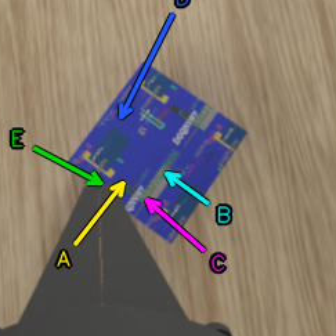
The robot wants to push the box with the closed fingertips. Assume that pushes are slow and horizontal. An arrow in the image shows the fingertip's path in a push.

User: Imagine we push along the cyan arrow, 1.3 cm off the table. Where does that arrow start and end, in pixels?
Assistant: From (207, 203) to (166, 173)

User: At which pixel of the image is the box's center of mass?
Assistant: (148, 154)

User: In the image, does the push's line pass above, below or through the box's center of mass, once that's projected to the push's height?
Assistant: Through it

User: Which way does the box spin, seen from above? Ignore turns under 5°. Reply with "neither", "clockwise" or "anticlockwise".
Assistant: neither
